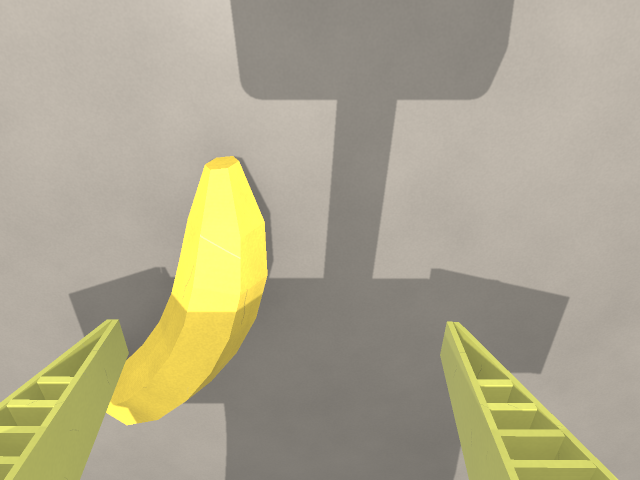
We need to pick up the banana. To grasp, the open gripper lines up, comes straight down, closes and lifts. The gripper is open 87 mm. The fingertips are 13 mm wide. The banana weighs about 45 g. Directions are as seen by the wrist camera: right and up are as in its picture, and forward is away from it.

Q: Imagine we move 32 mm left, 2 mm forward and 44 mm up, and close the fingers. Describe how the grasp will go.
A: It slips out of the fingers as they lift.
